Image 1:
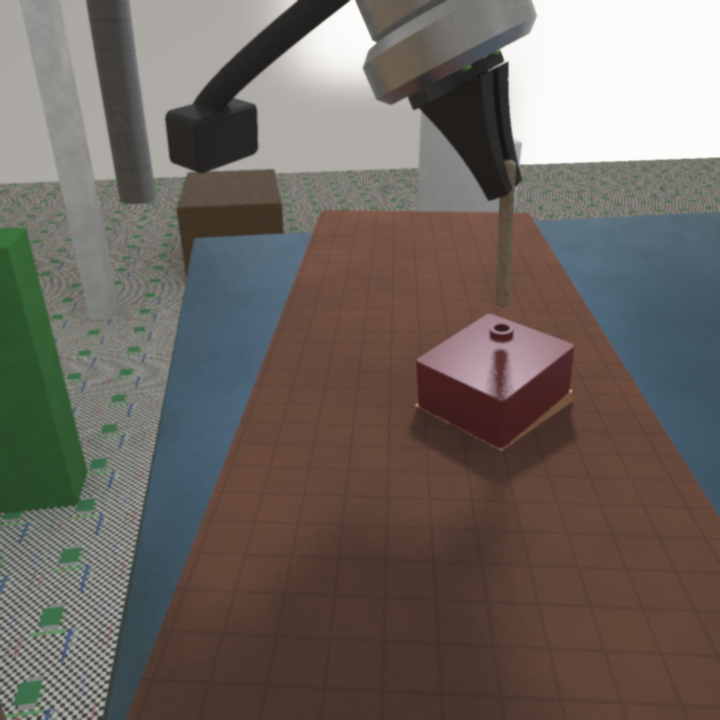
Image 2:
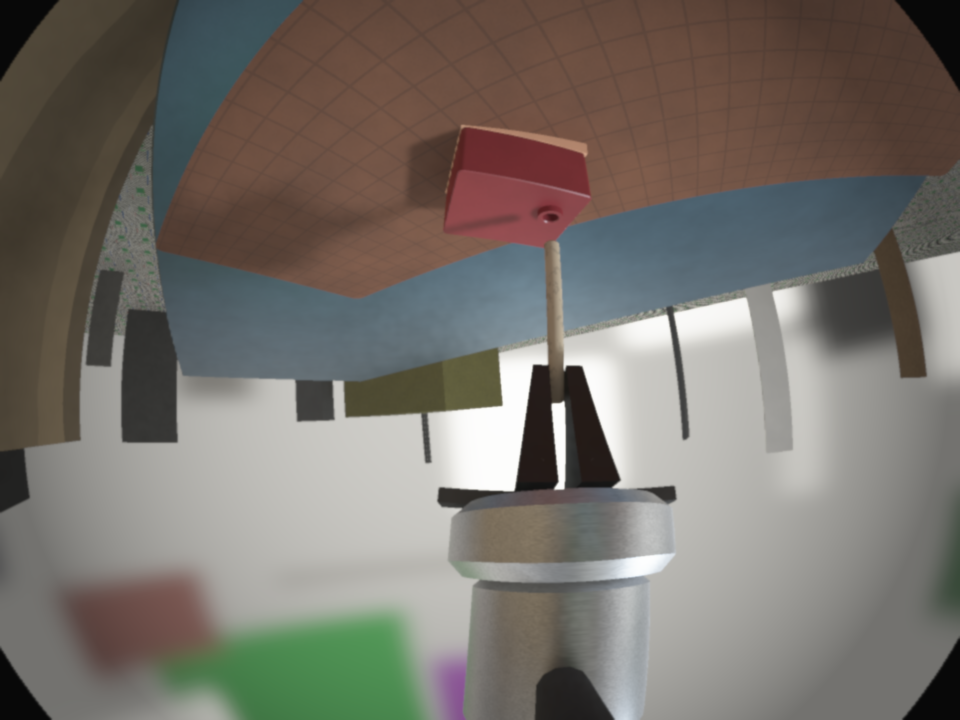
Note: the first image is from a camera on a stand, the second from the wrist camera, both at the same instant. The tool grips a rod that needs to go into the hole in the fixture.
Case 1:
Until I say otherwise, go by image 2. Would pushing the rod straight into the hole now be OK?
Yes. It's lined up and straight, so push it straight in.
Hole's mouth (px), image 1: x=501, y=327
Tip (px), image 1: x=502, y=305
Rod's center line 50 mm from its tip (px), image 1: x=506, y=212
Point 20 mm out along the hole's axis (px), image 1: x=502, y=294
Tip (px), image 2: x=551, y=242
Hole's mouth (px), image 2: x=550, y=218
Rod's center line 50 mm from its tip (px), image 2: x=555, y=346
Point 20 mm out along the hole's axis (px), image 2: x=552, y=253
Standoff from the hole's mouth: 13.8 mm
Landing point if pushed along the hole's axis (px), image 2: x=549, y=218
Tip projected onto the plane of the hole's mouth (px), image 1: x=501, y=328
